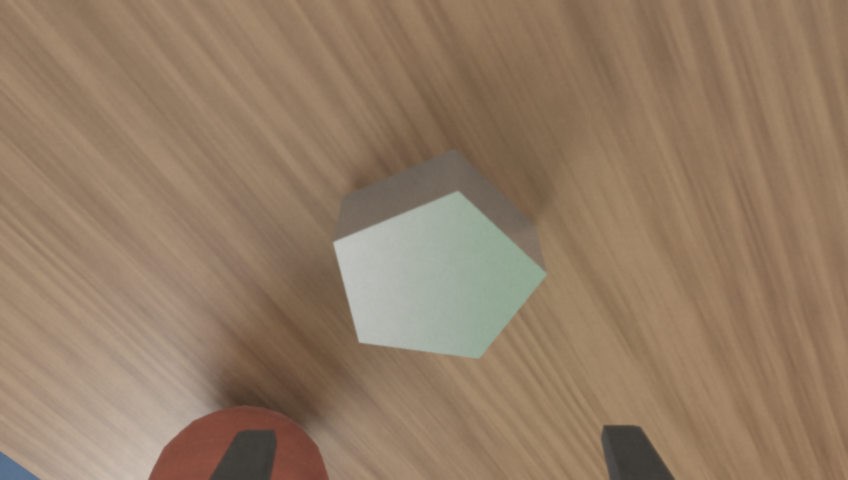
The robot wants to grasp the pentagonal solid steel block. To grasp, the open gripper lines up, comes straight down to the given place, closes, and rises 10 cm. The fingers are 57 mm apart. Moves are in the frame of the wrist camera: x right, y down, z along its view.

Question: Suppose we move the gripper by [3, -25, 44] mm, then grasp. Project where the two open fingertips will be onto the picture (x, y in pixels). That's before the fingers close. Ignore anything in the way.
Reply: [330, 277] and [568, 273]

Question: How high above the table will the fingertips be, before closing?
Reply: 17 mm

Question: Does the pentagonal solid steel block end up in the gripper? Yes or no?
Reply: Yes
